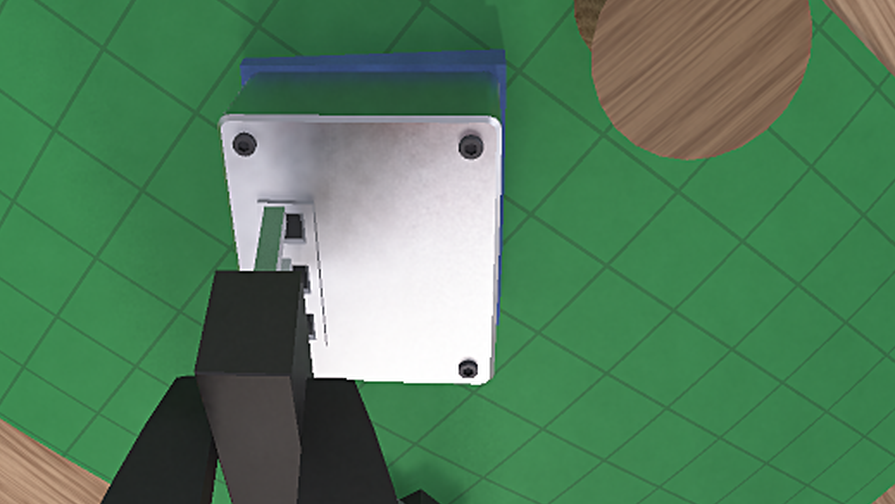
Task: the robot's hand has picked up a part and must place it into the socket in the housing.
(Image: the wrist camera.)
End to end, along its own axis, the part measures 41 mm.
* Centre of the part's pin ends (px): (281, 264)
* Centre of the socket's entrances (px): (292, 279)
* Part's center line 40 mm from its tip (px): (260, 444)
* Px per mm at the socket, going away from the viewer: 3.9
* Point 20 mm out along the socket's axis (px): (269, 341)
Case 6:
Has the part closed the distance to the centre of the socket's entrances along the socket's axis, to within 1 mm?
No
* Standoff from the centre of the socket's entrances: 10.8 mm
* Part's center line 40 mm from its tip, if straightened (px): (222, 415)
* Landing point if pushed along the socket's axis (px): (294, 234)
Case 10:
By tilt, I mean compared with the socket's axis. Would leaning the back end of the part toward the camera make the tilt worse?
No
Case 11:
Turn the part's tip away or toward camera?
away
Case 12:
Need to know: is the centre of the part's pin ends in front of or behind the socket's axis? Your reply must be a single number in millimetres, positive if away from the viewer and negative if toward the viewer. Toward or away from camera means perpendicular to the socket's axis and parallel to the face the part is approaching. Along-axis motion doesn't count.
-10.5
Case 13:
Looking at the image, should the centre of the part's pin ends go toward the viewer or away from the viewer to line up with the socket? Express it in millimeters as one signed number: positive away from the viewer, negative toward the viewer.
10.5
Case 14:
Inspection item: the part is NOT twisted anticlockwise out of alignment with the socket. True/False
True
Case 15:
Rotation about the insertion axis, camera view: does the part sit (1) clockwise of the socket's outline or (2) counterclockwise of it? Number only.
1
